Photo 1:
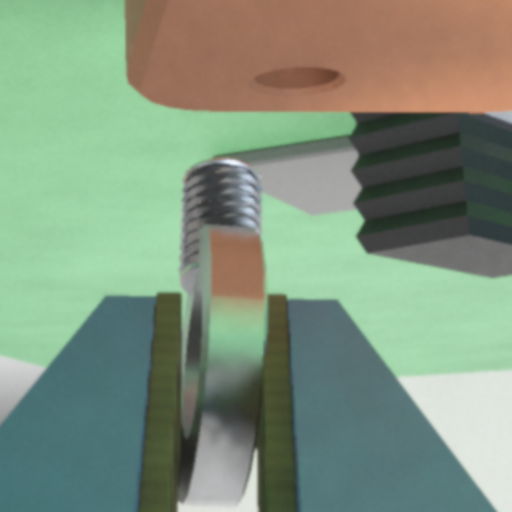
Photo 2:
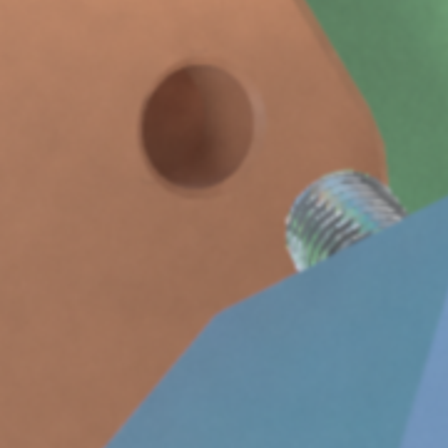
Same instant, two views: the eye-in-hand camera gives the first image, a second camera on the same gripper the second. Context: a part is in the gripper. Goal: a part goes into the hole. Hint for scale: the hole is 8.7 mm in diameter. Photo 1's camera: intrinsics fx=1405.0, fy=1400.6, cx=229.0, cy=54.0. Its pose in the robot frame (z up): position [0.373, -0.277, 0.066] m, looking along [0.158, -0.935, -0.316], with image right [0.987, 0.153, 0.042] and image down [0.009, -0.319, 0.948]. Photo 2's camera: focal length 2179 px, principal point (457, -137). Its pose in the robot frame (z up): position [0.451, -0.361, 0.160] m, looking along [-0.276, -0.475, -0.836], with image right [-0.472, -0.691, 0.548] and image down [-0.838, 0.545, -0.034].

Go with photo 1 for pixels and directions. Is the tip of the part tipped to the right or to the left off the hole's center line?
Right
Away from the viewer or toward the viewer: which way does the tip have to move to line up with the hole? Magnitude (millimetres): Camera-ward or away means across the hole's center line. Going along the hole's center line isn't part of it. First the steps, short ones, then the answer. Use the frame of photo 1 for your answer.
Photo 1: tip at (222, 178), hole at (297, 82)
Photo 2: tip at (340, 223), hole at (203, 127)
Let g be the gap along the axis, d the offset away from photo 1's camera, and s the offset to the right in photo 1
s ≈ -8.0 mm
In photo 1 it looks 9.1 mm out along the axis: 0.96 g + 0.3 d + 0.01 s = 9.1
In photo 2 it looks 4.9 mm across the axis (down is positive): -0.82 d - 0.57 s = 4.9
Solving: g = 9.7 mm, d = -0.4 mm
Answer: Away, 0.4 mm
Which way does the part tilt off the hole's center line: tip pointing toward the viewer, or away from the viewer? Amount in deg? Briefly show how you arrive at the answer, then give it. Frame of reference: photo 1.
If it were straight, the part would be seen about 77° from end-on
It's seen about 56° from end-on
Its rear end leans 77 - 56 = 21° toward the viewer, so its tip points away from the viewer
Answer: Away, 21°
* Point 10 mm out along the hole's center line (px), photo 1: (303, 178)
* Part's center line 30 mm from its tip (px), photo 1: (216, 469)
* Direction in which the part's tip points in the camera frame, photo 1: [0.01, -0.78, 0.63]
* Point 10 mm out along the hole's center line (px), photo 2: (271, 137)
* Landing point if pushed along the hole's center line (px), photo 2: (270, 209)
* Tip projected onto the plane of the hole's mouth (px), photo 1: (218, 84)
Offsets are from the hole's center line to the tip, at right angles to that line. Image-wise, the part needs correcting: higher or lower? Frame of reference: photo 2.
Higher
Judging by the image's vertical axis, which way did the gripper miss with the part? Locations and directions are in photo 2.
Down
